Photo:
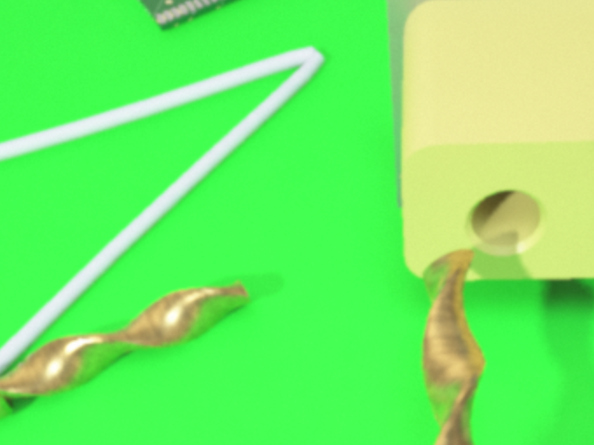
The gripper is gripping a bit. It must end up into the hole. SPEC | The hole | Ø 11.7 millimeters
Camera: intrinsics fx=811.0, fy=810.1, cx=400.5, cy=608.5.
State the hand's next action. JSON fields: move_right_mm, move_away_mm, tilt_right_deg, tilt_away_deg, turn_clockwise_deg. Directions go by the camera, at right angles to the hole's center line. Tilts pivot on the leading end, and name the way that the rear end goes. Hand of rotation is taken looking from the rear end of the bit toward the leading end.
{"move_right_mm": 9.6, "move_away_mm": 4.0, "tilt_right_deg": -2, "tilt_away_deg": 3, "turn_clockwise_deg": 0}
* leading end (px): [447, 265]
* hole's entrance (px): [506, 224]
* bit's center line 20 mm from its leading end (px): [453, 362]
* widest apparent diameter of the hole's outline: 70 px
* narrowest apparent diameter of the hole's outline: 55 px
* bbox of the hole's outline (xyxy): [471, 195, 541, 250]
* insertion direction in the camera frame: [0.01, -0.93, 0.37]
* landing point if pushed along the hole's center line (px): [447, 209]
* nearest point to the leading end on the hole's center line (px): [508, 279]
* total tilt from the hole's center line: 4 degrees
